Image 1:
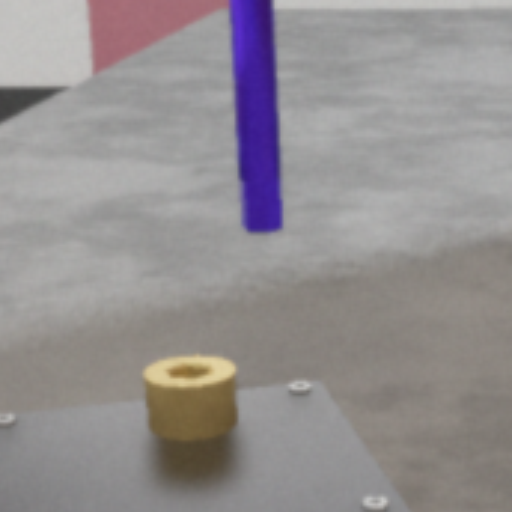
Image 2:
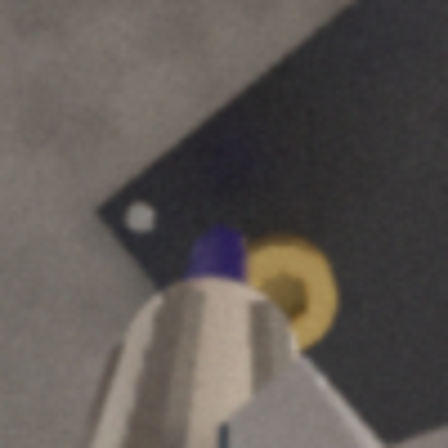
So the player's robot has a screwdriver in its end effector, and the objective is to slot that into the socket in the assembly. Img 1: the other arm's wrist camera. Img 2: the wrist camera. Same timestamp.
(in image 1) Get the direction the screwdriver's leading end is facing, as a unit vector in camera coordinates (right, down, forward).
[0.02, 0.94, 0.34]
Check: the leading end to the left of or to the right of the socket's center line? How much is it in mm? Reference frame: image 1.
Right, 15 mm
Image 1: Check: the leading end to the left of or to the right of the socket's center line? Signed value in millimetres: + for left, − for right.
-15
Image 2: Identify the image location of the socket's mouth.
(281, 299)
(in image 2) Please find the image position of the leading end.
(220, 252)
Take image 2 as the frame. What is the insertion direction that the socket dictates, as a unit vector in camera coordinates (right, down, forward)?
[0.03, -0.32, 0.95]
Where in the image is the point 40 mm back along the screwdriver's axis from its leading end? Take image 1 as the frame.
(252, 14)
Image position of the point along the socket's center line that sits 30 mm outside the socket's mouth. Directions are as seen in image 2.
(286, 341)
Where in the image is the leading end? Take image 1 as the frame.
(262, 229)
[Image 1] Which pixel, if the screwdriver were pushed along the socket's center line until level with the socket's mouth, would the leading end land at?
(268, 362)
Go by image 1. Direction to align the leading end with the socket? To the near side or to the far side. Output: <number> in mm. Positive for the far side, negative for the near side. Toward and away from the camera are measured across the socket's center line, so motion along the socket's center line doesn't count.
-2
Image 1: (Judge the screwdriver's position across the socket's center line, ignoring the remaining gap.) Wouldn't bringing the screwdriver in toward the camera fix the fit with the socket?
Yes
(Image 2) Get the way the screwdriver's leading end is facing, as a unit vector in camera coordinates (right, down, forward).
[0.03, -0.32, 0.95]
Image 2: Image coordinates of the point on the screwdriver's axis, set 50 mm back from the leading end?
(214, 327)
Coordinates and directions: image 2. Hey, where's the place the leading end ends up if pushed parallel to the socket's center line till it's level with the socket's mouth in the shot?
(223, 223)
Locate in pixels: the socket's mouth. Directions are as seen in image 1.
(189, 370)
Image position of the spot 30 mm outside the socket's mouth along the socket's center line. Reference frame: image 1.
(179, 218)
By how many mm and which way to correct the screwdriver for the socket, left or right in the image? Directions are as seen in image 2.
10 mm right
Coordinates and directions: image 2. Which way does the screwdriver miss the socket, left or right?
left
